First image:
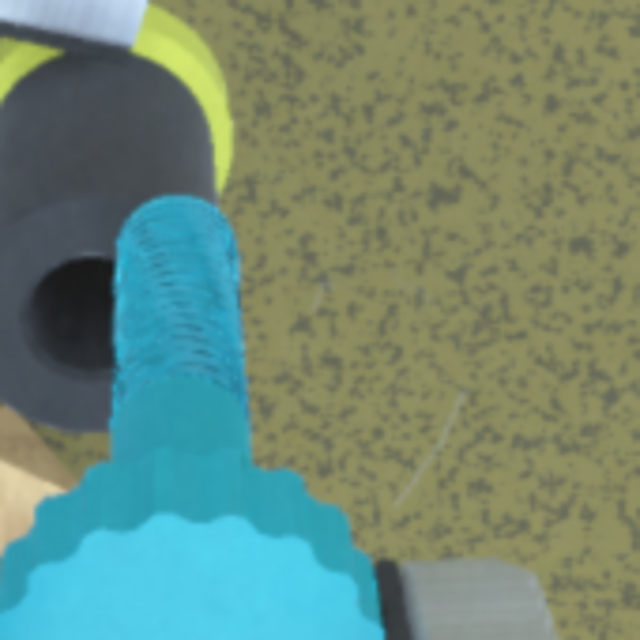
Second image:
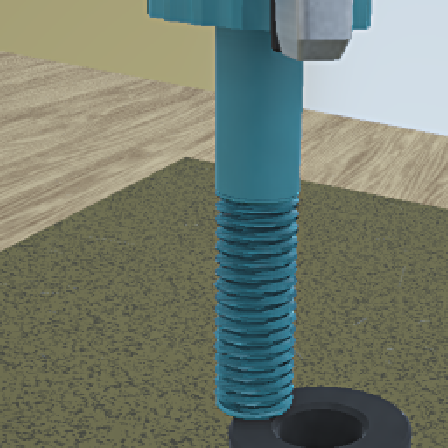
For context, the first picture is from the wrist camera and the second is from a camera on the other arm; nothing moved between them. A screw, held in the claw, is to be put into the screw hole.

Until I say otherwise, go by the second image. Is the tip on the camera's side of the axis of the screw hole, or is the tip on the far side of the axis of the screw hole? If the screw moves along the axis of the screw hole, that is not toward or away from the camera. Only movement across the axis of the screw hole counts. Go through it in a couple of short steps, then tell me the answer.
The second image: tip at [254, 403], screw hole at [320, 424]
The first image: tip at [177, 245], screw hole at [91, 317]
Let g be the gap along the axis, d the offset away from the second image's camera, and s the offset to the right in the second image
s ≈ -6.6 mm
In the second image it looks 2.1 mm out along the axis: 0.88 g + 0.47 d + 0.02 s = 2.1
In the first image it looks 5.4 mm across the axis (right is positive): 0.98 d - 0.18 s = 5.4
Solving: g = 0.2 mm, d = 4.3 mm
So: far side
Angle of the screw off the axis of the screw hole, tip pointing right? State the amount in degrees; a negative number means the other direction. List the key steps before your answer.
Tip at [254, 403]
30 mm back along its center line: [259, 104]
If it were straight, that would be at [244, 103]
The difference has a component of 14.8 px right
At about 11.25 px/mm, that's 14.8 / 11.25 = 1.3 mm
Its tail end leans asin(1.3 / 30) = 2° that way, so its tip points left
So: -2
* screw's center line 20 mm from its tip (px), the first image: [180, 415]
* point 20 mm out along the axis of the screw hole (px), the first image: [83, 483]
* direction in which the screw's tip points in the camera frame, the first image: [-0.06, -0.34, 0.94]
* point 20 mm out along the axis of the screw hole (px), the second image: [320, 228]
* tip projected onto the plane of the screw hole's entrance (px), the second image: [254, 406]
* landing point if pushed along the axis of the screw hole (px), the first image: [177, 243]
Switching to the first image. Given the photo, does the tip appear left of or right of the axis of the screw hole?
right
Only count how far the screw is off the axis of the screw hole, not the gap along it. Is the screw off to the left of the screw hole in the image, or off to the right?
It's off to the right.
